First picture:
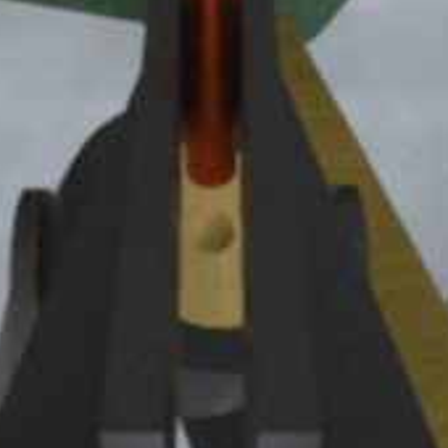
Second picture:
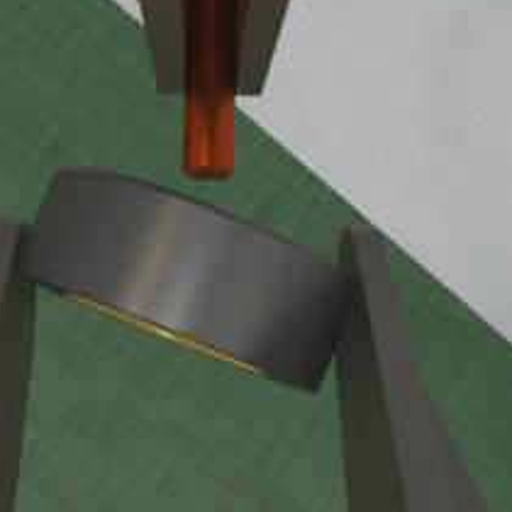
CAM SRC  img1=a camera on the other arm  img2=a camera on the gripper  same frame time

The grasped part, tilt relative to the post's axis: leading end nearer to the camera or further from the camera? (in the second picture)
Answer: Nearer
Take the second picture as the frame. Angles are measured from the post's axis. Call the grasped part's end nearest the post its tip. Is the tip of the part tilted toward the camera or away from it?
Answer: toward
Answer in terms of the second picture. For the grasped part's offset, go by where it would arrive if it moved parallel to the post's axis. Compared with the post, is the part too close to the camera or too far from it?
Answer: Too close
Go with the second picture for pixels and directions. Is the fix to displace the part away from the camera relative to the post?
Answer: Yes
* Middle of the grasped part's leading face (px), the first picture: (209,228)
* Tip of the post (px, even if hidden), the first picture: (210,168)
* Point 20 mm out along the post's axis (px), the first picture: (210,250)
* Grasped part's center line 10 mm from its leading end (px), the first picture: (181,262)
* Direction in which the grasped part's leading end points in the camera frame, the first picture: [0.36, -0.60, -0.72]
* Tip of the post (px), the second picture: (208,175)
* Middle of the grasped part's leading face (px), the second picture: (206,229)
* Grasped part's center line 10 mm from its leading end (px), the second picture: (174,308)
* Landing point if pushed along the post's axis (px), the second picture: (207,167)
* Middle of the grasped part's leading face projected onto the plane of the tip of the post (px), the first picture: (208,196)
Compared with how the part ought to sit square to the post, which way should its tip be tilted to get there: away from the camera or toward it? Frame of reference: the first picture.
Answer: Away from the camera
